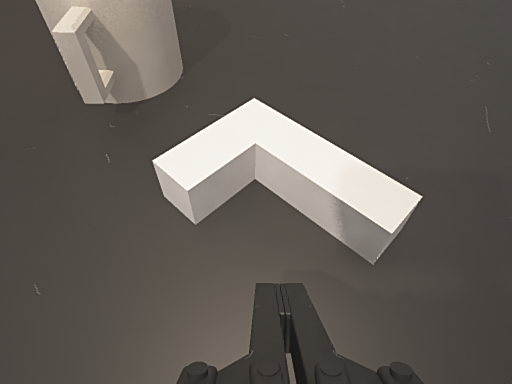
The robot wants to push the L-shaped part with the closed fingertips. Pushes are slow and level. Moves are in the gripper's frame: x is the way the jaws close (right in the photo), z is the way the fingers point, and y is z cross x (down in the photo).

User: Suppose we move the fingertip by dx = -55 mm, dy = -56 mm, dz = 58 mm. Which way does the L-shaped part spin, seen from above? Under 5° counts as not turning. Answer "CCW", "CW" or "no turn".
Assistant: CW

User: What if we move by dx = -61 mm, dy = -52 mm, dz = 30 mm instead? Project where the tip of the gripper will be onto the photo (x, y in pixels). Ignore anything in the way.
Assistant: (141, 161)

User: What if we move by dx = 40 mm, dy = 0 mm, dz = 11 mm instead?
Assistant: (373, 288)
